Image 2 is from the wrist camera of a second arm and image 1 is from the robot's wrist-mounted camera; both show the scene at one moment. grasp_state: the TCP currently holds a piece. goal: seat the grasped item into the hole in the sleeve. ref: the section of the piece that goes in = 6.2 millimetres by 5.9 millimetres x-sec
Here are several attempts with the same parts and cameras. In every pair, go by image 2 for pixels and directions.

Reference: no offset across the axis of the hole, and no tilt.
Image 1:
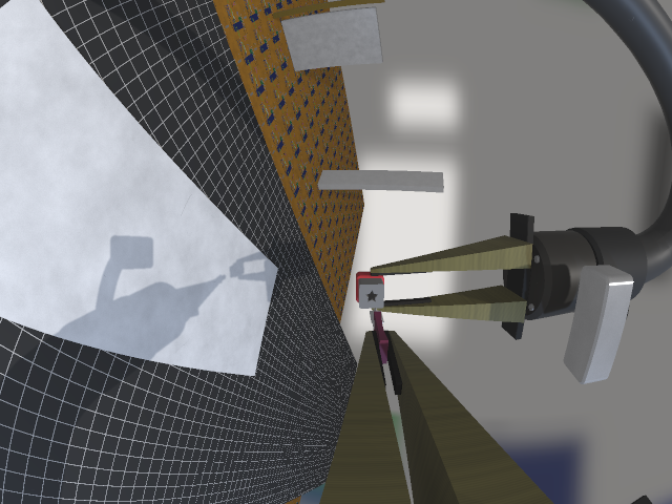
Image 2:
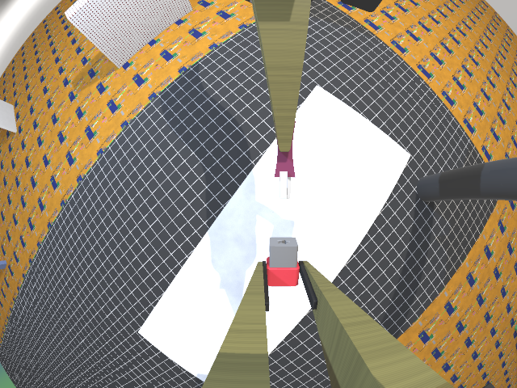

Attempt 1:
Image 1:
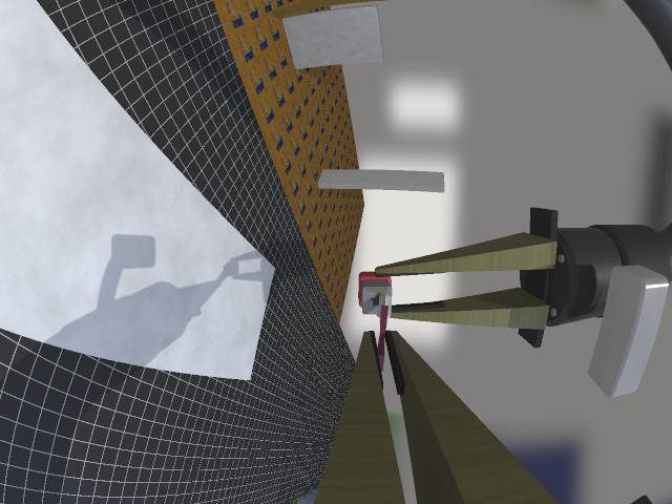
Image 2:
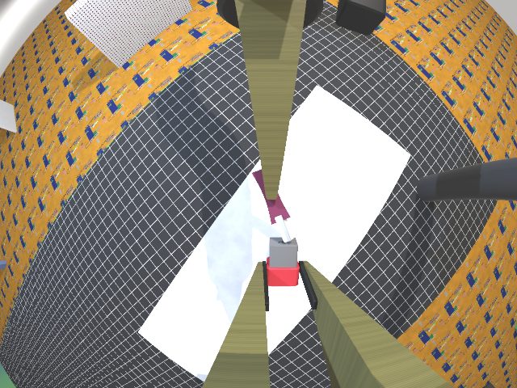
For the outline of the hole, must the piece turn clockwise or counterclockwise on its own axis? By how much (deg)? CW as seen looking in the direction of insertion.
0°
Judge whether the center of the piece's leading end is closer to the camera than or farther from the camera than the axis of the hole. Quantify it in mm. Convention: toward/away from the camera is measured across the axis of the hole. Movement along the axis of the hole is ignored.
Closer, 3.8 mm
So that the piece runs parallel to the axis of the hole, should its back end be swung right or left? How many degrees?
Right, 22°
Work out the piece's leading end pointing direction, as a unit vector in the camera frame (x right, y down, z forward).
[0.36, 0.93, -0.02]

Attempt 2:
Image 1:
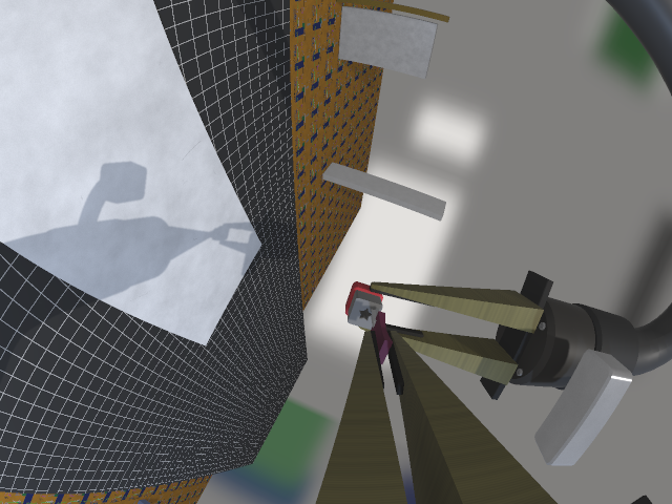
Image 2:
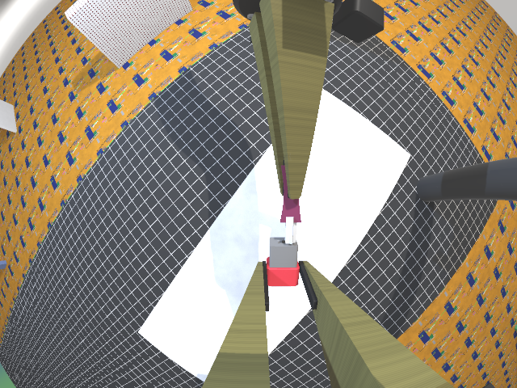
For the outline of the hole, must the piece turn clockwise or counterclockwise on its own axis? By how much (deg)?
0°
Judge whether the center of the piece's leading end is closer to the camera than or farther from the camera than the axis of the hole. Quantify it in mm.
Closer, 4.4 mm
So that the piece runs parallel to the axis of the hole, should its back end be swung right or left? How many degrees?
0°
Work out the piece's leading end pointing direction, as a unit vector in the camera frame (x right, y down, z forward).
[0.00, 0.99, 0.14]

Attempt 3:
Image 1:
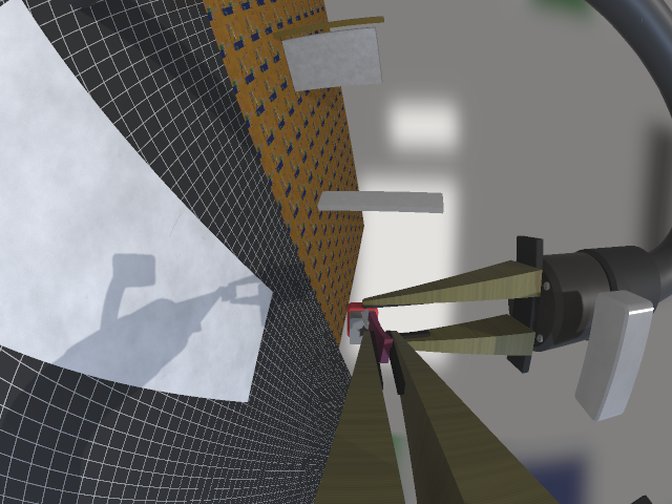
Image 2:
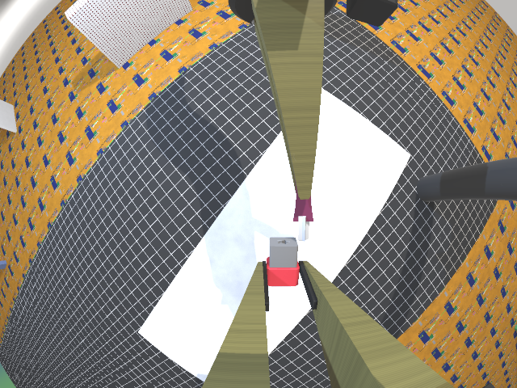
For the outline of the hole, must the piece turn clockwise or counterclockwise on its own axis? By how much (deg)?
Counterclockwise, 7°
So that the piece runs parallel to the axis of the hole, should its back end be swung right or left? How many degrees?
Right, 2°
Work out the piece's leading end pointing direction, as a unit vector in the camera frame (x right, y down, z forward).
[0.06, 0.95, 0.29]
